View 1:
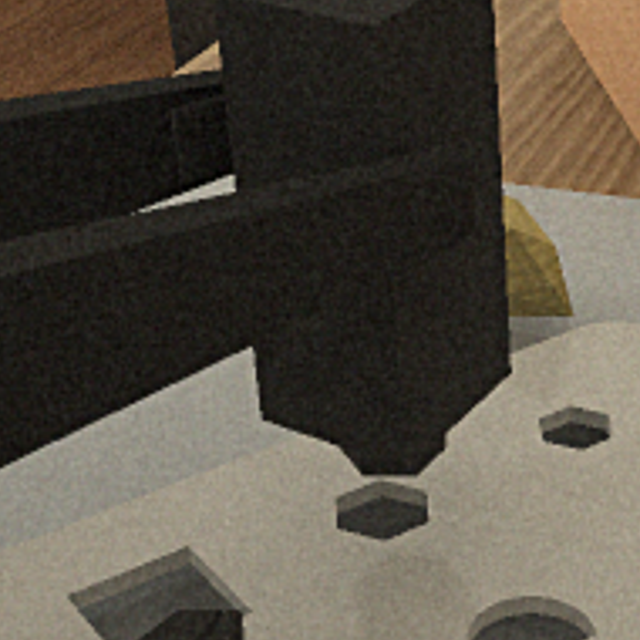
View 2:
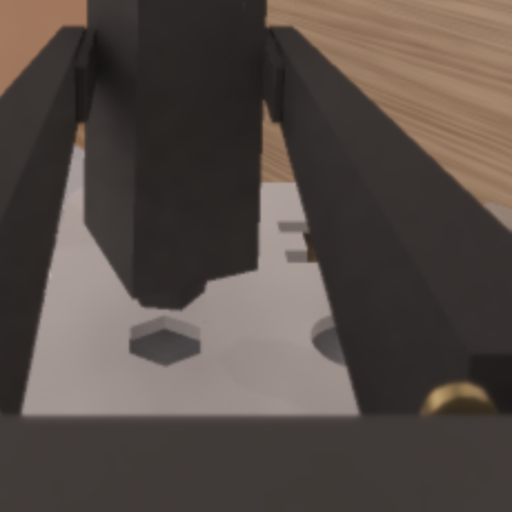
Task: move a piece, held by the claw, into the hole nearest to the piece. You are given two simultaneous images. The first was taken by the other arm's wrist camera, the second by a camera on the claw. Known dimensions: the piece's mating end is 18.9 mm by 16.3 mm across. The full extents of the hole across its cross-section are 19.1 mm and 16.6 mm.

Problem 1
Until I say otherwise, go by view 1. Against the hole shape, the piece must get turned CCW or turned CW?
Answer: CW
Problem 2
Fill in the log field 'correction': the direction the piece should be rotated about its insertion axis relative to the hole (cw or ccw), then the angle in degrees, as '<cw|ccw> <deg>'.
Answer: cw 23
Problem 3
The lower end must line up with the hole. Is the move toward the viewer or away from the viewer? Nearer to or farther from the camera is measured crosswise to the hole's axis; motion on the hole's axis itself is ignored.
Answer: Toward
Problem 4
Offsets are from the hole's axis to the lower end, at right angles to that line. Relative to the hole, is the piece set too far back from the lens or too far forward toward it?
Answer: Too far back from the lens, 1.5 mm.
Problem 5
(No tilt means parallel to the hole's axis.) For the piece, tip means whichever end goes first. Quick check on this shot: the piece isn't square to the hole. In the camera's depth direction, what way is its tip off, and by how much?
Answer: Away from the camera, 2°
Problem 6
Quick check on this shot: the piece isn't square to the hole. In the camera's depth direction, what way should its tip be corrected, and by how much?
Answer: Toward the camera, 2°
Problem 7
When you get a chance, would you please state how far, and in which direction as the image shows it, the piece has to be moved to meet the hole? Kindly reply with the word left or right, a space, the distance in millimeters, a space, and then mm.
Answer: left 2.6 mm
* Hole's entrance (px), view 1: (382, 509)
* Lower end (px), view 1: (392, 451)
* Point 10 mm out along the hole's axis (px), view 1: (378, 463)
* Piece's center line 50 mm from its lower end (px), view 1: (371, 188)
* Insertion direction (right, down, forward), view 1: [0.01, 0.79, 0.62]
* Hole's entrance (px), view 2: (165, 339)
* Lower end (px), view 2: (165, 289)
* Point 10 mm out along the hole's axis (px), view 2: (165, 301)
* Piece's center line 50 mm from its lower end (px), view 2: (170, 87)
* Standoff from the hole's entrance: 11.4 mm
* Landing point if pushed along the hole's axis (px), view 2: (165, 331)
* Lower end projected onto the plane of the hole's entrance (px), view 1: (396, 503)
